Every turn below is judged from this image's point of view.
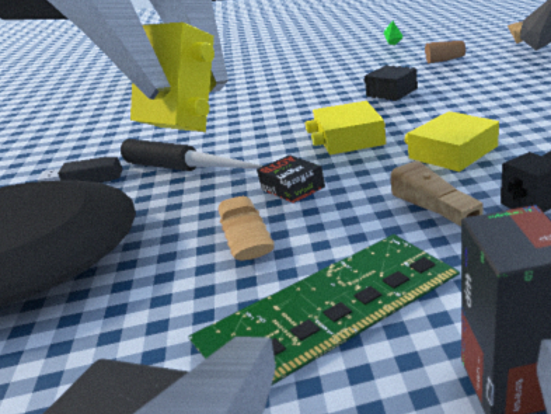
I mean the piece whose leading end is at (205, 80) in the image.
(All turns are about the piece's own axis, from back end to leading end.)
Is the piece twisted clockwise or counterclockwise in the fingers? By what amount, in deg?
clockwise, 21 deg

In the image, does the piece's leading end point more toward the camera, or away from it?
toward
